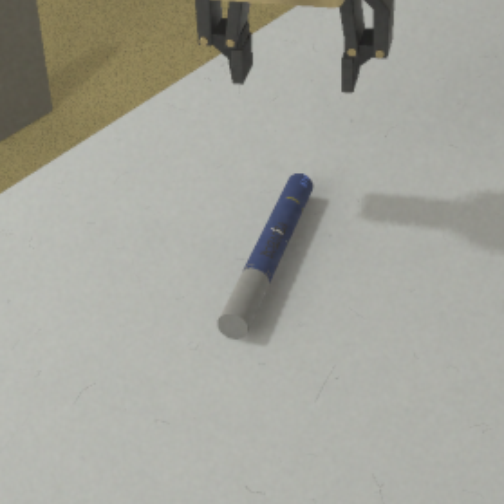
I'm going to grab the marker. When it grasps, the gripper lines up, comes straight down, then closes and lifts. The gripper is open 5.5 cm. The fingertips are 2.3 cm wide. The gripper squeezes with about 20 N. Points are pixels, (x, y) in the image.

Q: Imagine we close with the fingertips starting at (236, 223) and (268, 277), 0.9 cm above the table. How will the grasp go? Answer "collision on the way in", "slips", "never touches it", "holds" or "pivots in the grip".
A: collision on the way in
